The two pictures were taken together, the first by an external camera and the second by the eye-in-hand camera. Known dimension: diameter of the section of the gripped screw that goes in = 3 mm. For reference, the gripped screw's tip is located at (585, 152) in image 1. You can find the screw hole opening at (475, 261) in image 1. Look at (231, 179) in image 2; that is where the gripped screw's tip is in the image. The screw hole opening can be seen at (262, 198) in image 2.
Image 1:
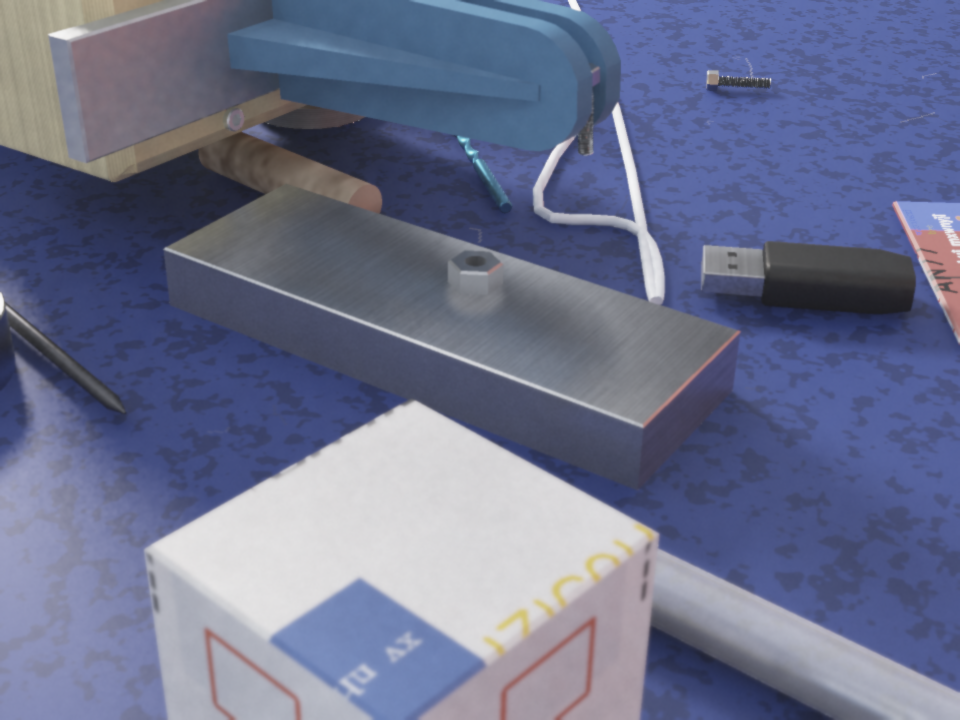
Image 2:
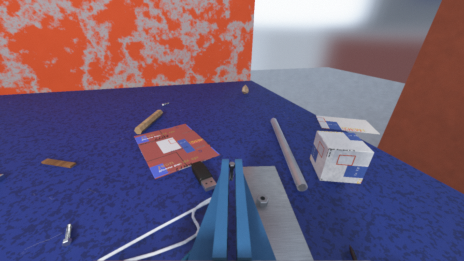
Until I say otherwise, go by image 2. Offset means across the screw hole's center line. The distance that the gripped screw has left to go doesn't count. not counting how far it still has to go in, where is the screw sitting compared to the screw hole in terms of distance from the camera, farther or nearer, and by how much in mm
farther, 2.5 mm

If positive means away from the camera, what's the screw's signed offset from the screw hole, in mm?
+2.5 mm

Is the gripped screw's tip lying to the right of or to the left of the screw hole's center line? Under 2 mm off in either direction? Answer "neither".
Left

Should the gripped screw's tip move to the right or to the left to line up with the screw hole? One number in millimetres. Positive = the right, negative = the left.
26.6

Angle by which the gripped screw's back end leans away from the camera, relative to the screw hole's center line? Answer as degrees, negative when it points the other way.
-3

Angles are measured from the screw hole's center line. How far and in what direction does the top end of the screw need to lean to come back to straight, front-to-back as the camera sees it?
3° away from the camera

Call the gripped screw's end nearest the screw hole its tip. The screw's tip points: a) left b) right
a

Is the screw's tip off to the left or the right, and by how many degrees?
The left, 2°
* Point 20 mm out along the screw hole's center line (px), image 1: (477, 160)
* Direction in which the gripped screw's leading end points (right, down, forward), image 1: [0.04, 0.86, 0.52]
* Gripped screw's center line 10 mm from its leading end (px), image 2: (231, 170)
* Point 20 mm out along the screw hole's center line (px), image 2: (265, 179)
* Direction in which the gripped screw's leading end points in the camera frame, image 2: [-0.04, 0.86, 0.51]
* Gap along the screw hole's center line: 14.1 mm
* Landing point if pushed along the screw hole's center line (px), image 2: (230, 192)
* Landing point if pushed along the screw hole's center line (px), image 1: (581, 220)
